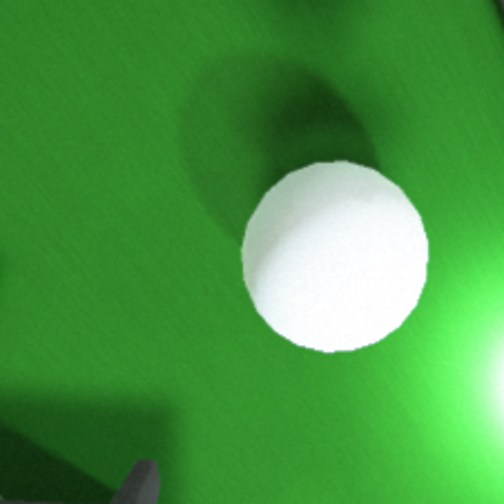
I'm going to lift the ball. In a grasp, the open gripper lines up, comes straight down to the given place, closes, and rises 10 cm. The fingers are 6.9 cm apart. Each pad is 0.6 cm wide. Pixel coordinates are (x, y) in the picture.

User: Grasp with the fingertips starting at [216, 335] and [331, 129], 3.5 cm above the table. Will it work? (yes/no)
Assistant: no
